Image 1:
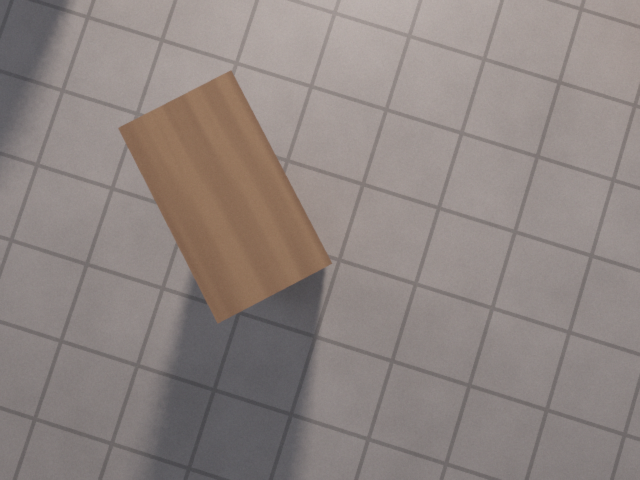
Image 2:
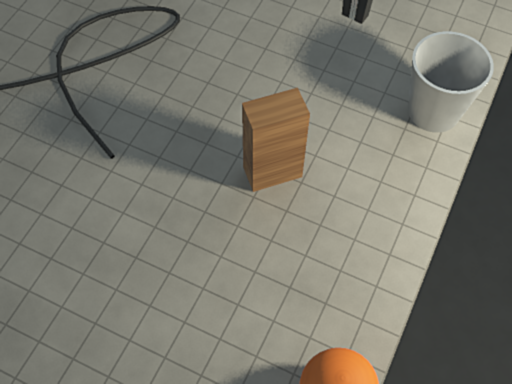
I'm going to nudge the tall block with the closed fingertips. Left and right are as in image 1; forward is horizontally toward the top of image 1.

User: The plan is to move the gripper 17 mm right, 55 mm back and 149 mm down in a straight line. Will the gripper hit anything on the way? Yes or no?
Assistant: Yes
